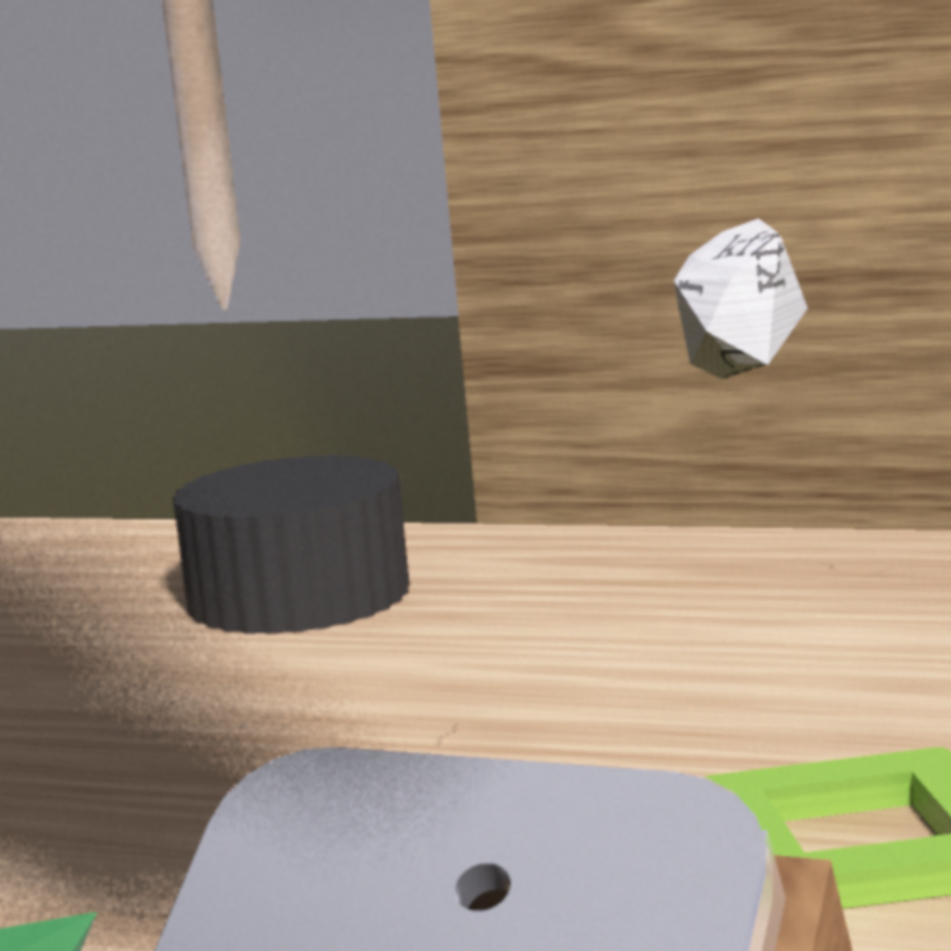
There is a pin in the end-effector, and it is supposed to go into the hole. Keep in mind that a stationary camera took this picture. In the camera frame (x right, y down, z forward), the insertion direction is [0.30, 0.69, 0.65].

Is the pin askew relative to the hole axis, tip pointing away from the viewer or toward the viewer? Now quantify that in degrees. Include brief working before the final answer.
If it were straight, the pin would be seen about 55° from end-on
It's seen about 65° from end-on
Its rear end leans 65 - 55 = 10° away from the viewer, so its tip points toward the viewer
=> toward, 10°

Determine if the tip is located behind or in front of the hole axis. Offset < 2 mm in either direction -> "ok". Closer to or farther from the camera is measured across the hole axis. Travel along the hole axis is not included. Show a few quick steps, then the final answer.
Tip at (224,308), hole at (482,886)
Gap along the axis ≈ 78.4 mm
Pushed straight in, it lands at (477,893)
Its miss has a component of 4.3 px toward the viewer
Scale that way ≈ 7.91 px/mm
Offset = 4.3 / 7.91 = 0.5 mm
=> ok

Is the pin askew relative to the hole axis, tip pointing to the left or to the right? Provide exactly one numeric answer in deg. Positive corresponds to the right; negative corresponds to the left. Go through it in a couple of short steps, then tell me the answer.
Tip at (224,308)
20 mm back along its center line: (194,58)
If it were straight, that would be at (132,96)
The difference has a component of 72.1 px to the right
At about 13.89 px/mm, that's 72.1 / 13.89 = 5.2 mm
Its rear end leans asin(5.2 / 20) = 15° that way, so its tip points to the left
=> -15

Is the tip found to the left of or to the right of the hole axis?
left
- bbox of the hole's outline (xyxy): [454, 863, 510, 911]
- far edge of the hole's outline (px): (473,865)
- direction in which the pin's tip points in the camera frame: [0.09, 0.86, 0.50]
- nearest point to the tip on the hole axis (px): (231,300)
